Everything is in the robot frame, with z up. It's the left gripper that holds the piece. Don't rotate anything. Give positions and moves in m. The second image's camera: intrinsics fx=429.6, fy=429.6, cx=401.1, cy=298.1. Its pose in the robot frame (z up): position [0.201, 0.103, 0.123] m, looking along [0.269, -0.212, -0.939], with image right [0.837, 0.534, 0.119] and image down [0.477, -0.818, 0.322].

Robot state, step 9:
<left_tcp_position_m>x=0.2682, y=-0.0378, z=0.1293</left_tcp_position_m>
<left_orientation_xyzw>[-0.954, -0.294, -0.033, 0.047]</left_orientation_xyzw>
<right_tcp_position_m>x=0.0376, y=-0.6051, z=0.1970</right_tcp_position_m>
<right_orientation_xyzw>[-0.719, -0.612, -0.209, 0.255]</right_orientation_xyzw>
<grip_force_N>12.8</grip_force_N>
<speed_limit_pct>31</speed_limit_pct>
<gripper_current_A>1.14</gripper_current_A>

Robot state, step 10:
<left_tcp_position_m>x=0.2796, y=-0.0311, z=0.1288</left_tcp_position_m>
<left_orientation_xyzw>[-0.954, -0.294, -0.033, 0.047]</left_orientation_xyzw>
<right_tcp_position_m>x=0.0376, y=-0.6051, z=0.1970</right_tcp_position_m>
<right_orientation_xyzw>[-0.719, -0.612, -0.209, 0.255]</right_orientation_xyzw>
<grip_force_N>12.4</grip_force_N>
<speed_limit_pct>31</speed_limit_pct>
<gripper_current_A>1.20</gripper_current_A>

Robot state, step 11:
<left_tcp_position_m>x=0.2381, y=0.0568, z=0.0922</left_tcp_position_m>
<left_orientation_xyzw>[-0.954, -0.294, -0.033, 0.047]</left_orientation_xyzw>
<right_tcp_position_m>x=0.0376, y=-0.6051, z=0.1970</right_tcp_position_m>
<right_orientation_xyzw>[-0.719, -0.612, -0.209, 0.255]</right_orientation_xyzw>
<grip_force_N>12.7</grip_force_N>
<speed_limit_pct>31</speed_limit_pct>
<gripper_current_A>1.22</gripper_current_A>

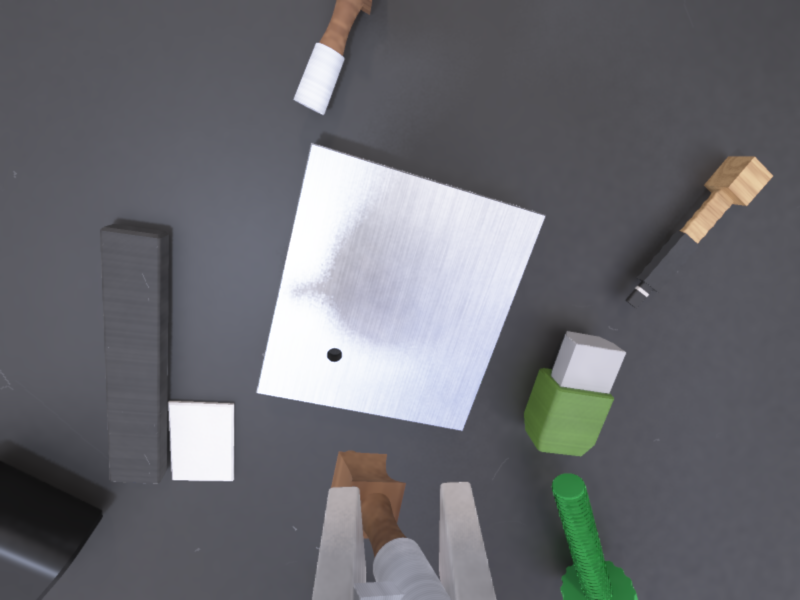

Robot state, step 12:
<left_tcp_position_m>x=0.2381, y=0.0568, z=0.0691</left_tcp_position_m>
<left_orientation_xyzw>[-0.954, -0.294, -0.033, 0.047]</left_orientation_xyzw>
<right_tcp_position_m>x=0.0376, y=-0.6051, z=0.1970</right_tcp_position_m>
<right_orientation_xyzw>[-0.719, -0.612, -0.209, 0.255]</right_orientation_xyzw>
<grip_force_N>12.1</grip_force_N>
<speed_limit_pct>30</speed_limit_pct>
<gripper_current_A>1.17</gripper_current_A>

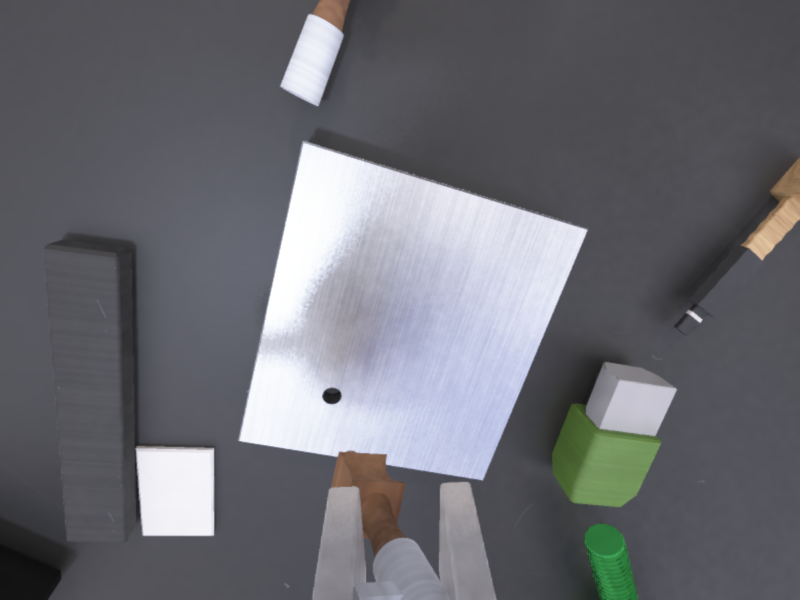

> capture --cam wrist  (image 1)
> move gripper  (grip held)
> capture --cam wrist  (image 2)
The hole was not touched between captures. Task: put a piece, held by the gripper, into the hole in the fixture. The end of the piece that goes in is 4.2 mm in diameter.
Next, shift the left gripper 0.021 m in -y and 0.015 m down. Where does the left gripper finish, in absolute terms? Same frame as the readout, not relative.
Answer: x=0.2381, y=0.0358, z=0.0541
